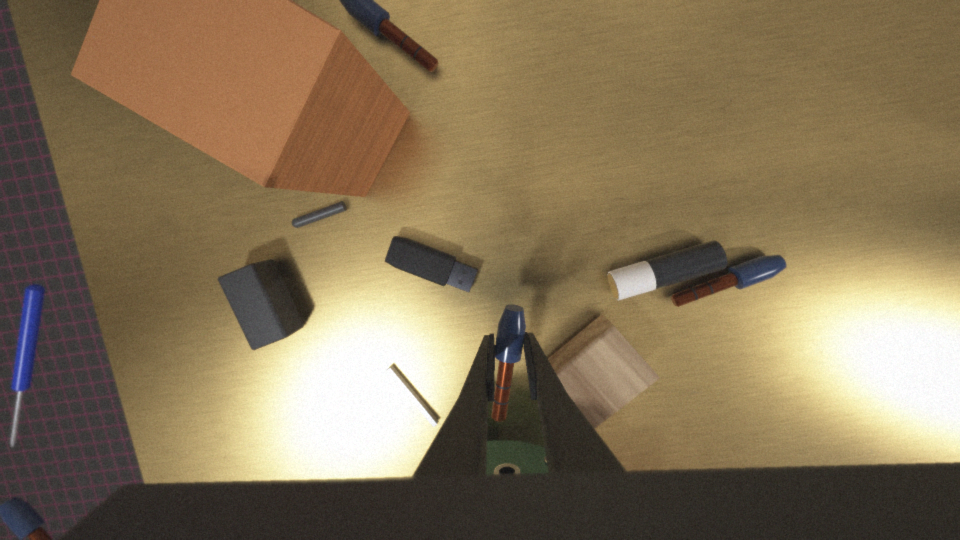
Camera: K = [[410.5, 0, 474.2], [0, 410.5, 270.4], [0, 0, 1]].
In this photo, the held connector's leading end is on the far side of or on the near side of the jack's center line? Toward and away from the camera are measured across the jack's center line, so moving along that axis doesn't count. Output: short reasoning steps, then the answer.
Tip at (498, 418), jack at (506, 471)
Gap along the axis ≈ 23.2 mm
Pushed straight in, it lands at (501, 468)
Its miss has a component of 3.7 px to the far side
Scale that way ≈ 1.44 px/mm
Offset = 3.7 / 1.44 = 2.6 mm
So: Far side
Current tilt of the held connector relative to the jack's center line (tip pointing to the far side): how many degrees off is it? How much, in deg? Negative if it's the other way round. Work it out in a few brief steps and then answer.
If it were straight, the held connector would be seen about 62° from end-on
It's seen about 54° from end-on
Its tail end leans 62 - 54 = 8° to the near side, so its tip points to the far side
So: 8
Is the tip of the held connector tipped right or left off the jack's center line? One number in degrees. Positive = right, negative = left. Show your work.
Tip at (498, 418)
50 mm back along its center line: (514, 311)
If it were straight, that would be at (490, 304)
The difference has a component of 22.7 px right
At about 2.49 px/mm, that's 22.7 / 2.49 = 9.1 mm
Its tail end leans asin(9.1 / 50) = 10° that way, so its tip points left
So: -10
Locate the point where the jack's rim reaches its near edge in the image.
(507, 476)
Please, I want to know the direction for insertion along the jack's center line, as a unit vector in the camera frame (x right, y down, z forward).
[0.07, 0.99, 0.14]
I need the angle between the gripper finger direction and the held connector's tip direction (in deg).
87 degrees
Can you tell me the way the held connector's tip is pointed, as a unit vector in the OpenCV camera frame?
[-0.11, 0.95, 0.29]
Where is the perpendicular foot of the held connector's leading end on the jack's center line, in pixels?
(503, 421)
